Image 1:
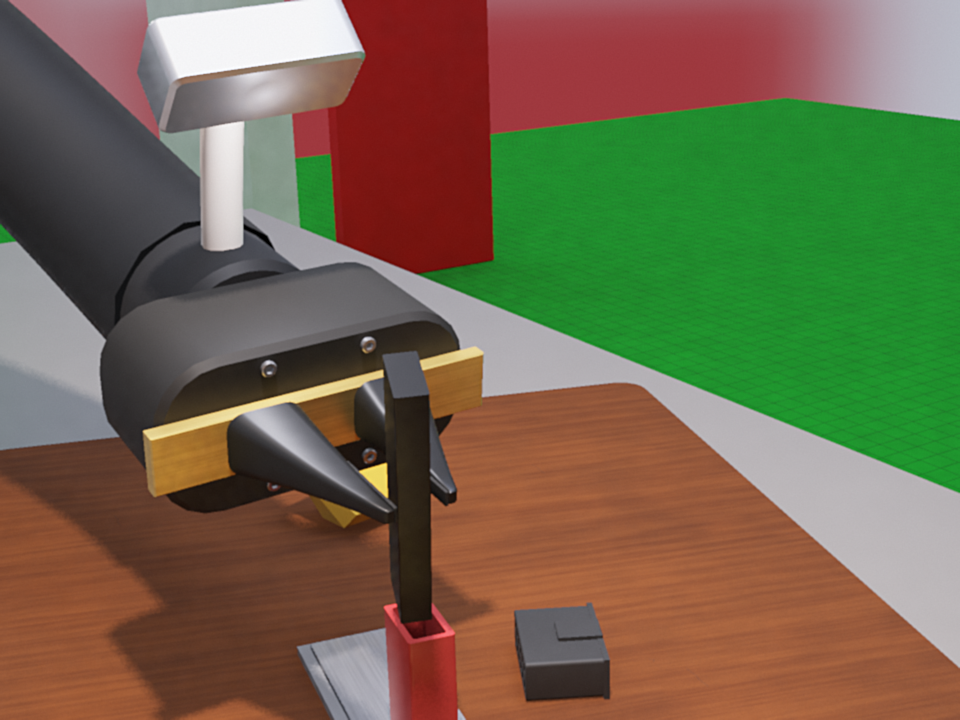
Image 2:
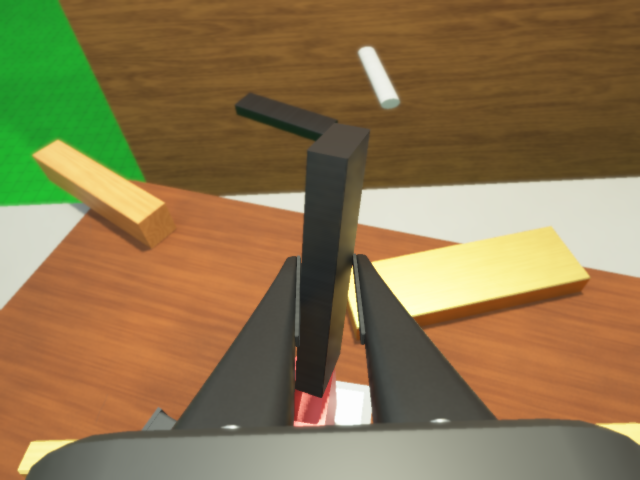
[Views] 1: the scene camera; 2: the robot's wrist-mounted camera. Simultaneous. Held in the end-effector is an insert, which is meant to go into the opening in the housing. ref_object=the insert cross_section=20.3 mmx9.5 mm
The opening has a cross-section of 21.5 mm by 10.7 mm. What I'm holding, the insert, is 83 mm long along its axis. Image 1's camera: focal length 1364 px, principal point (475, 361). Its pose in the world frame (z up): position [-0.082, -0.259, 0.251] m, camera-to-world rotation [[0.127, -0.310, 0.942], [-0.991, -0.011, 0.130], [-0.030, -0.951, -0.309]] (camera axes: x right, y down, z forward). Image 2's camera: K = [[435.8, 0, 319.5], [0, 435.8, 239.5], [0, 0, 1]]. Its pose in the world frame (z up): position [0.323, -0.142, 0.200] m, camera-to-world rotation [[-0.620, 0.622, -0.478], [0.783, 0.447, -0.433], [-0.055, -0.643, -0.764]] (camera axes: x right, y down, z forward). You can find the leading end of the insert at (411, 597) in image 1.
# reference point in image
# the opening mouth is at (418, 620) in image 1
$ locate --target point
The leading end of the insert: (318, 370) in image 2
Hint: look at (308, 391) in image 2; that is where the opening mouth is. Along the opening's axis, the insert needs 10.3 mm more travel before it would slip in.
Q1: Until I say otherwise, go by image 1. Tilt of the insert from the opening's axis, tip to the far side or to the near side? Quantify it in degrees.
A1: 17.1 degrees to the far side

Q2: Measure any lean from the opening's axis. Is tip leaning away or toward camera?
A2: away

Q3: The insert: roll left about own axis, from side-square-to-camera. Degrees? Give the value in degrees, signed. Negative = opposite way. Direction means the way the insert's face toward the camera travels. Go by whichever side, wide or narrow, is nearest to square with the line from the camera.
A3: -8.5

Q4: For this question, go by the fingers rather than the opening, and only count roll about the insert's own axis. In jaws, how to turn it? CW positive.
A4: -20.3°

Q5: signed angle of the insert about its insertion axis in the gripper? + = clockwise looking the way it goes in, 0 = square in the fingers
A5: +20.3°

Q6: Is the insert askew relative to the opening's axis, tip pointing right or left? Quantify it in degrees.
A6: 1.1 degrees left

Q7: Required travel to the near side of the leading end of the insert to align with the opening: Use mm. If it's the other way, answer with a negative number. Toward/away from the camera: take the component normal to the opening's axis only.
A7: -4.8

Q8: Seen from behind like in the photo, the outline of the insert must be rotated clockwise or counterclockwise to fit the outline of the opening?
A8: counterclockwise
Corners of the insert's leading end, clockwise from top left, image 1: (390, 576), (420, 572), (432, 619), (400, 624)
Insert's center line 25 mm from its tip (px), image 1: (409, 535)
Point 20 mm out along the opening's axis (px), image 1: (415, 560)
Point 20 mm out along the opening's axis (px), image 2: (304, 368)
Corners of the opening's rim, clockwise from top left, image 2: (300, 361), (328, 365), (318, 425), (287, 419)
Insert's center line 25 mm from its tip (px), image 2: (323, 317)
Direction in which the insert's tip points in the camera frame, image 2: [-0.06, 0.82, 0.56]
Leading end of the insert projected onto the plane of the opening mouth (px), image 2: (320, 382)
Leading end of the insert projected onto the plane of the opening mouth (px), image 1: (412, 628)

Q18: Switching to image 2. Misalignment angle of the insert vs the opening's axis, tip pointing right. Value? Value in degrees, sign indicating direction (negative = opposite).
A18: -9.3

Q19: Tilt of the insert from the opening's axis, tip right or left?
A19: Left
